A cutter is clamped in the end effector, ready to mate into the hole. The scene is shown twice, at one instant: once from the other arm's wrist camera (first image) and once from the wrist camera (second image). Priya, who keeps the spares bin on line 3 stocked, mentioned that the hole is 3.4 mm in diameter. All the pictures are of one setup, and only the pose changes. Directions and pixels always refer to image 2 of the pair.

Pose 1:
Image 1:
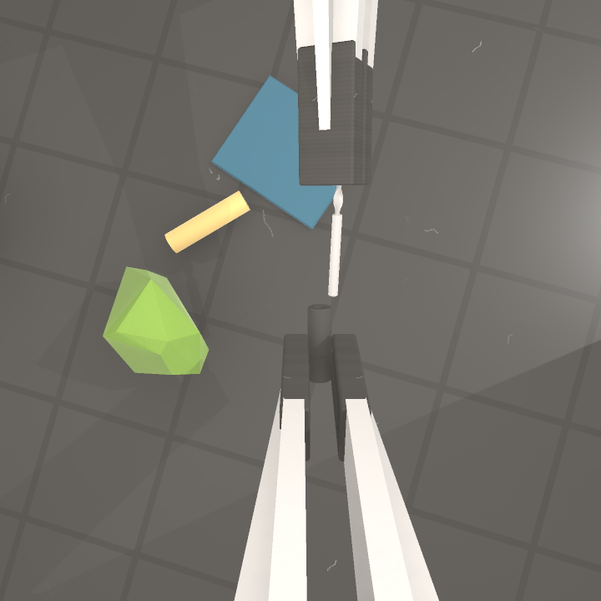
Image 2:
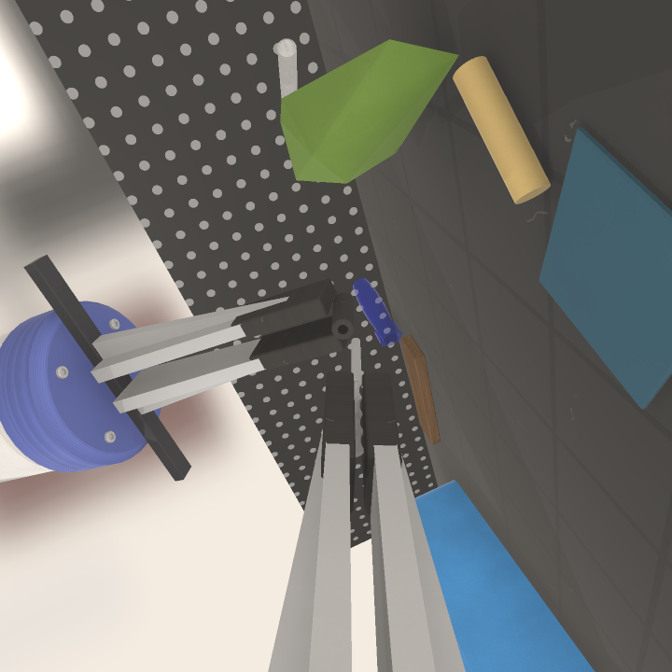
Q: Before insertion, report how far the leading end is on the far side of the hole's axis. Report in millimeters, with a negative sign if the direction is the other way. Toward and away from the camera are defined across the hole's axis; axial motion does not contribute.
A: 3
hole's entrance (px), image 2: [343, 329]
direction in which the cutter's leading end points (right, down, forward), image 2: [0.02, -0.48, 0.87]

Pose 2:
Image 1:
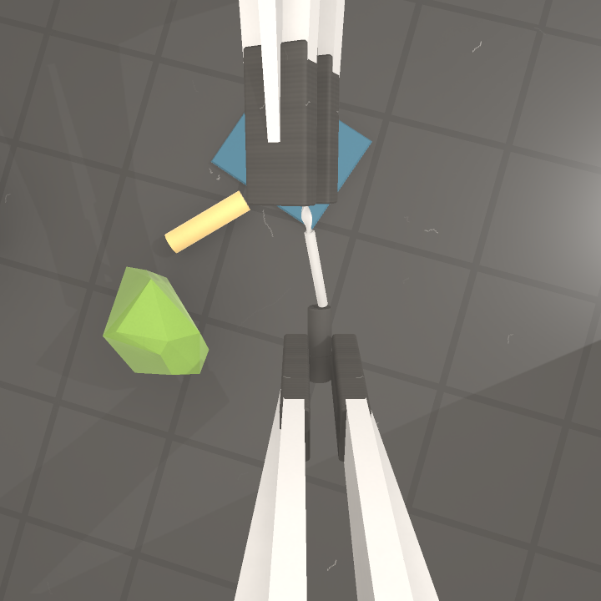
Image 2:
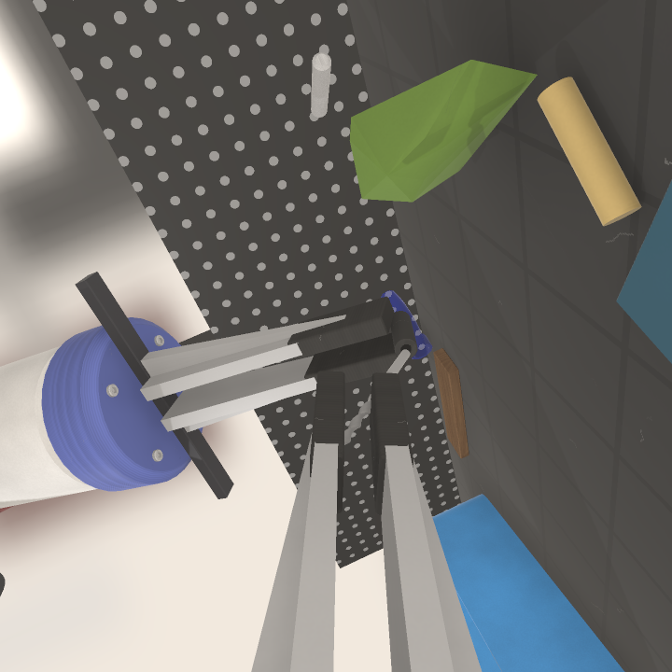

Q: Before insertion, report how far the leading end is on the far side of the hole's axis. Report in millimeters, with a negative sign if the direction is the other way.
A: 1
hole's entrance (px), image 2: [406, 349]
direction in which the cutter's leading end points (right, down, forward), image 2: [0.39, -0.37, 0.84]

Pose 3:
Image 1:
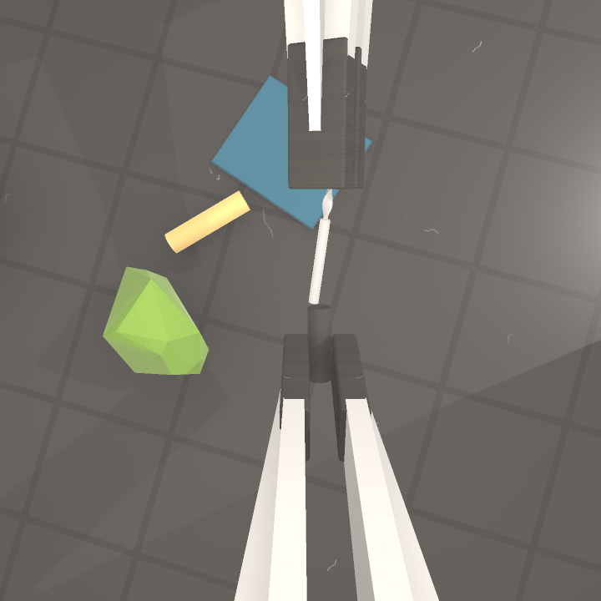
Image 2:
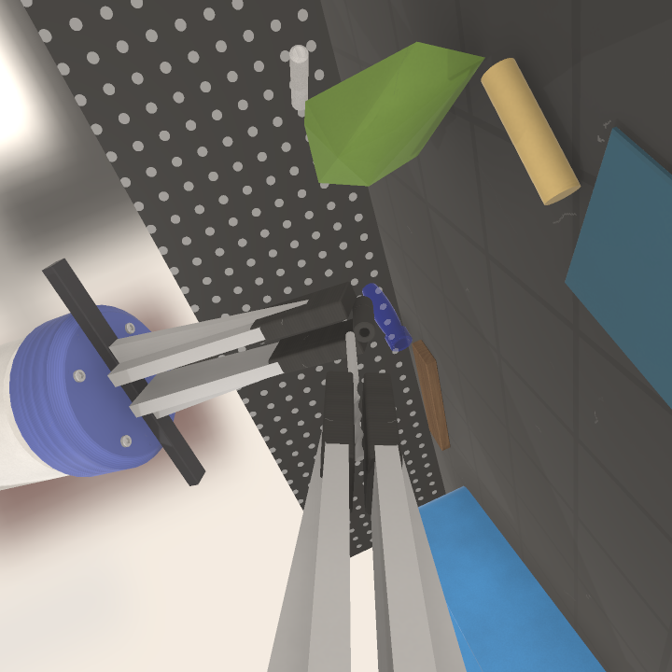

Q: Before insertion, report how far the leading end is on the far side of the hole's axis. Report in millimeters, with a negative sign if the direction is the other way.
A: -1
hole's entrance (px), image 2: [364, 332]
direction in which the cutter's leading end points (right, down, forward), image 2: [-0.02, -0.54, 0.84]
